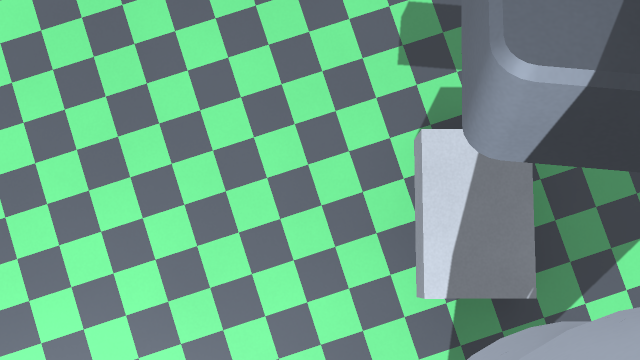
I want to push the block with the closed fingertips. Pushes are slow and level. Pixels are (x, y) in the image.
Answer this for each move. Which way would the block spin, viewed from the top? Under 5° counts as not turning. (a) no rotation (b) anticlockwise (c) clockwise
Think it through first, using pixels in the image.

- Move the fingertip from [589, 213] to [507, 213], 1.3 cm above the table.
Center of mass: [472, 215]
The line of the push goes through the center of mass.
That leaves almost no lever to turn it.
Answer: a
